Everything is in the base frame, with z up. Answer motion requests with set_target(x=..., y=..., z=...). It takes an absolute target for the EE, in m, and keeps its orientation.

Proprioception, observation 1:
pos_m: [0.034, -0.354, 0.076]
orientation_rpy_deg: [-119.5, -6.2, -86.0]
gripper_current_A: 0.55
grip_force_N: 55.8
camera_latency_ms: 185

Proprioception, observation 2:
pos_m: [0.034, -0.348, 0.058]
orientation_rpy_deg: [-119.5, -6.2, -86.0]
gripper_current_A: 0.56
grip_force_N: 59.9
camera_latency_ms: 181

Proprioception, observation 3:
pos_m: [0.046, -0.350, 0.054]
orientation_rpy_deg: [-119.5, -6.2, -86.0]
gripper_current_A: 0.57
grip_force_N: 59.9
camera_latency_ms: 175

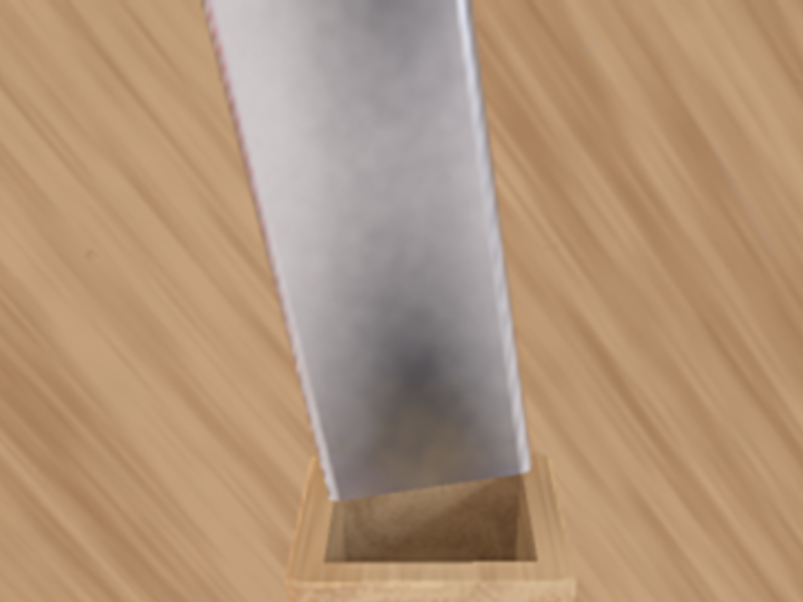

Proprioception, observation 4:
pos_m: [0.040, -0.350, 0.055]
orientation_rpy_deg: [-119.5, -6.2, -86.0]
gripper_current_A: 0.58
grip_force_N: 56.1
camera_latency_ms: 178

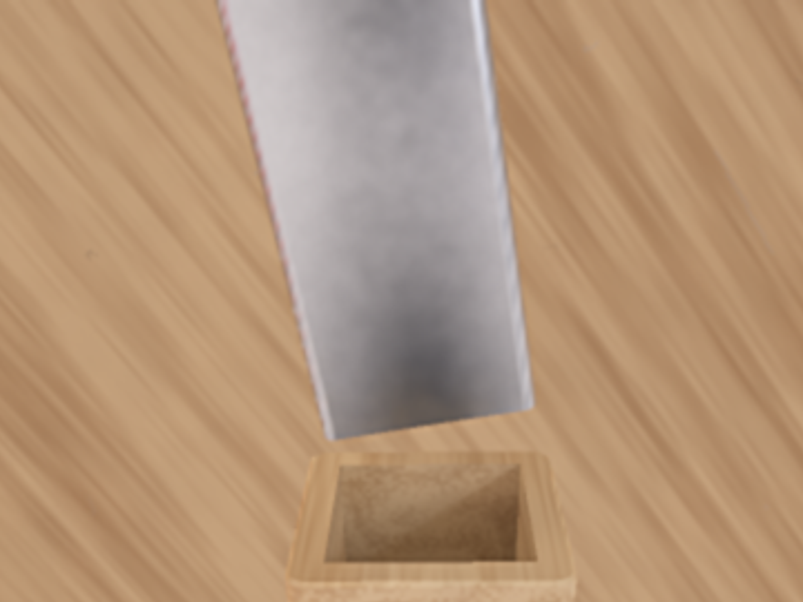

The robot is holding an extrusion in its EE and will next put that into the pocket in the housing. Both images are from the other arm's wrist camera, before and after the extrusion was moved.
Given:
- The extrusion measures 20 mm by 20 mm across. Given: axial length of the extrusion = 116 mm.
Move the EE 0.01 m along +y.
set_target(x=0.040, y=-0.340, z=0.055)

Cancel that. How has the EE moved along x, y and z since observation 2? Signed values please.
[0.006, -0.002, -0.003]
